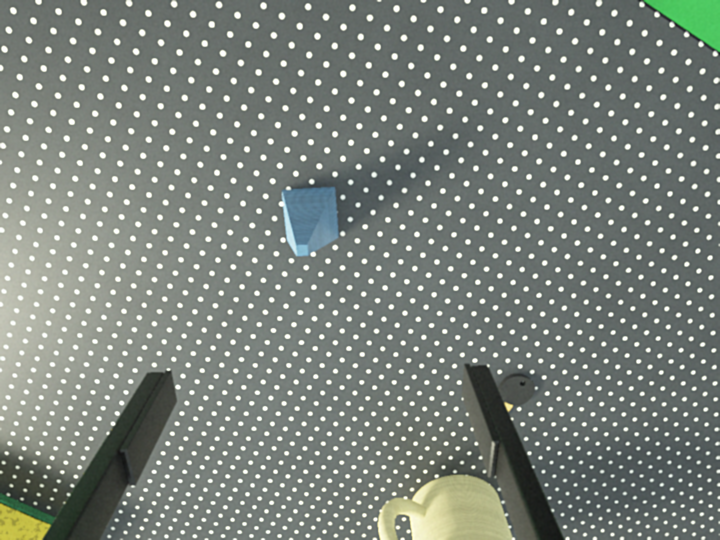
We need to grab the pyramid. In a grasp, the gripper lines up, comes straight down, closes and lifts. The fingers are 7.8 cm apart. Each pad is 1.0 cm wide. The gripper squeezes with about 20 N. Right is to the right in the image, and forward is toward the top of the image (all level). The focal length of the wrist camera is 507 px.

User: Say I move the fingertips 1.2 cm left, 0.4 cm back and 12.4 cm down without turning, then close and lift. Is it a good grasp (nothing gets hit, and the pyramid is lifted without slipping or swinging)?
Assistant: Yes

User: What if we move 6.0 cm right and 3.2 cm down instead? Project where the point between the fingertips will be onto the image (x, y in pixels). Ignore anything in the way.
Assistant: [506, 322]

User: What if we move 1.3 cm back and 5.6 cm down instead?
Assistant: [328, 323]

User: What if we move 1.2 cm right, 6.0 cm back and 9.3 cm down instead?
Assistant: [359, 370]

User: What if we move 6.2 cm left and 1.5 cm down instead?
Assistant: [113, 353]

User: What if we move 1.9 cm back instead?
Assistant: [321, 436]

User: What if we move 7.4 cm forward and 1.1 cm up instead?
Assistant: [304, 100]

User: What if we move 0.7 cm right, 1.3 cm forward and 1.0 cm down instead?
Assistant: [344, 320]

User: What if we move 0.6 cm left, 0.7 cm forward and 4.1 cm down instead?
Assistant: [306, 292]
